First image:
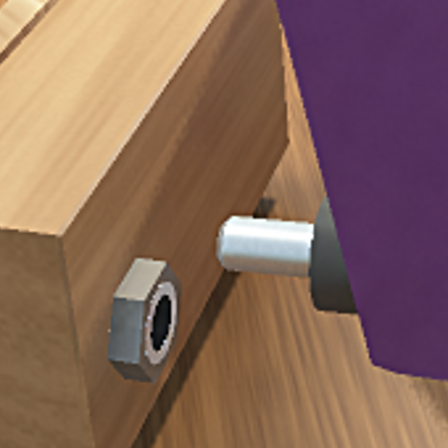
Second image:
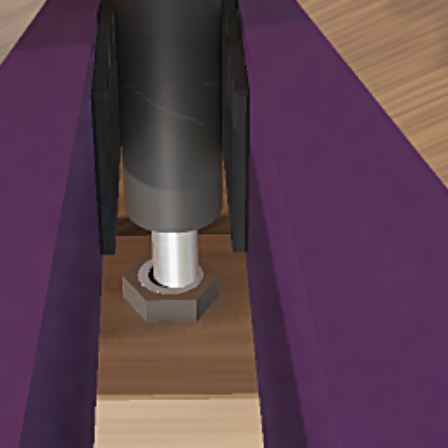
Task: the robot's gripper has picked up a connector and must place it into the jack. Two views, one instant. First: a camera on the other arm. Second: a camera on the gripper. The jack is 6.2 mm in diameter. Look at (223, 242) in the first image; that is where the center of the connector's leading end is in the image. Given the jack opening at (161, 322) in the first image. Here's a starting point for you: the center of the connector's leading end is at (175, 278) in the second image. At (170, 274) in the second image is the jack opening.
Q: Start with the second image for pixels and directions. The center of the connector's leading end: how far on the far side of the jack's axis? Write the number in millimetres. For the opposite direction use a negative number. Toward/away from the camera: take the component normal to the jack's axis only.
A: -12.8

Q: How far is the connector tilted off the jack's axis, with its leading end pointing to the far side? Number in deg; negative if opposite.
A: 2

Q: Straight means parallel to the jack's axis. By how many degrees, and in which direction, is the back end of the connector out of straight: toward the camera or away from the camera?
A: 2°, toward the camera

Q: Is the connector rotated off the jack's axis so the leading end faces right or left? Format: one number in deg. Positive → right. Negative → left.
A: 0
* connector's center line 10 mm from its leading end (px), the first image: (315, 251)
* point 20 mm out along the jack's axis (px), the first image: (337, 348)
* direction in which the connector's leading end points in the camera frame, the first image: [-0.96, -0.04, 0.26]
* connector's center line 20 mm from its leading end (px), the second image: (171, 139)
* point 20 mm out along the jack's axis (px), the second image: (167, 146)
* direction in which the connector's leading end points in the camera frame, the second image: [0.05, 0.86, 0.50]
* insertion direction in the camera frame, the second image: [0.05, 0.88, 0.47]
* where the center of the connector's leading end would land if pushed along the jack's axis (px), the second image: (177, 333)
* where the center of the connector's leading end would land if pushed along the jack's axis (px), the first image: (146, 232)

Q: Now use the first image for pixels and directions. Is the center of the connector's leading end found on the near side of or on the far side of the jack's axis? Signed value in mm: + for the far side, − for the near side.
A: -8.9
